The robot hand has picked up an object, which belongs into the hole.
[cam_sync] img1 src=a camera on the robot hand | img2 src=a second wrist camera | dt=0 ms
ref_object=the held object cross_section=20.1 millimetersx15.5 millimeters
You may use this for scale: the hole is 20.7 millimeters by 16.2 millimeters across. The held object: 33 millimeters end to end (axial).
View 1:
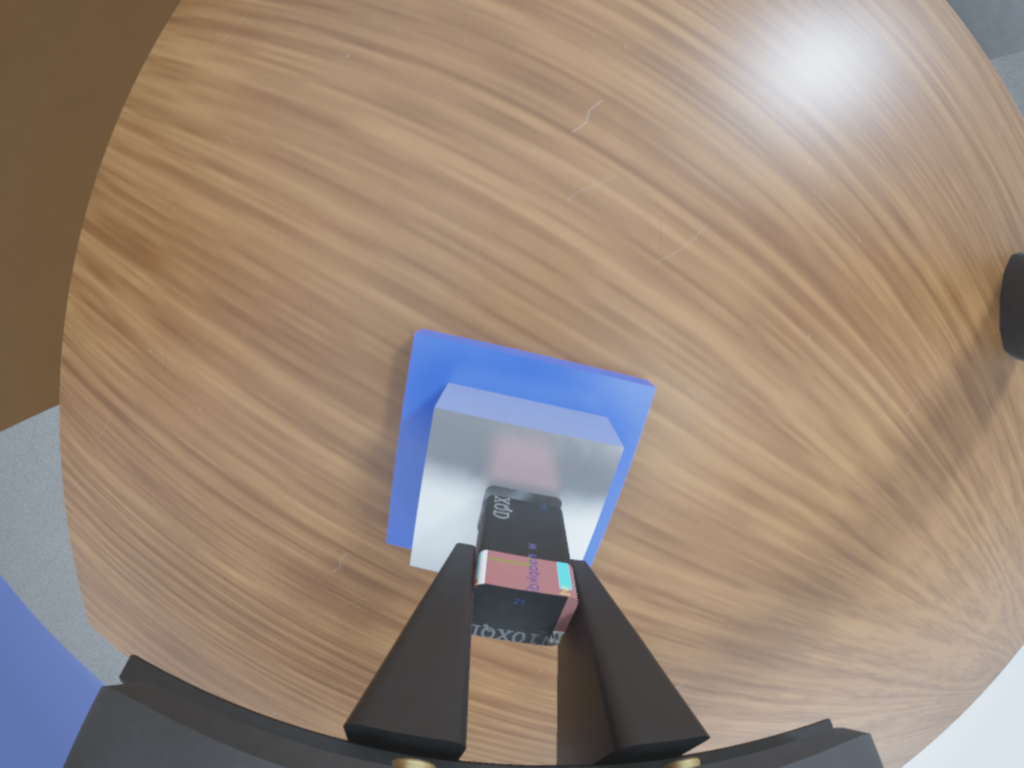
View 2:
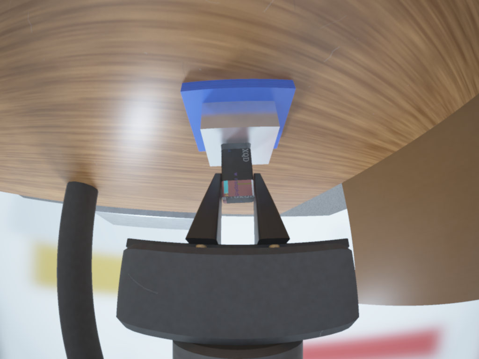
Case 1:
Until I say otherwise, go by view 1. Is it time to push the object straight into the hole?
Yes. It's lined up and straight, so push it straight in.
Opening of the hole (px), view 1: (518, 516)
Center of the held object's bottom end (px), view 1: (519, 525)
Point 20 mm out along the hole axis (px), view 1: (519, 563)
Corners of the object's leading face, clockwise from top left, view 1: (487, 493), (564, 508), (548, 554), (475, 541)
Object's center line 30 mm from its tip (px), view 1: (519, 607)
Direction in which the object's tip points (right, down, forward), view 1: [0.02, -0.27, 0.96]
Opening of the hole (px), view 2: (235, 149)
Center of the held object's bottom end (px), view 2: (236, 154)
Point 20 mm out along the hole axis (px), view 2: (237, 174)
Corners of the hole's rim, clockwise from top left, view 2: (220, 143), (251, 142), (249, 154), (222, 155)
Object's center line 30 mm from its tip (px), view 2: (238, 195)
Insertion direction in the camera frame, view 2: [-0.05, -0.93, 0.38]
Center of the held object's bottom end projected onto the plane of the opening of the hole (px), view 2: (235, 149)
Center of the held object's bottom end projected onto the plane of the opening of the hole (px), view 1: (519, 516)
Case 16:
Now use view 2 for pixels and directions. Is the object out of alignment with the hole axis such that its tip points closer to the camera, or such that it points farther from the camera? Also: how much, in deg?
0 degrees
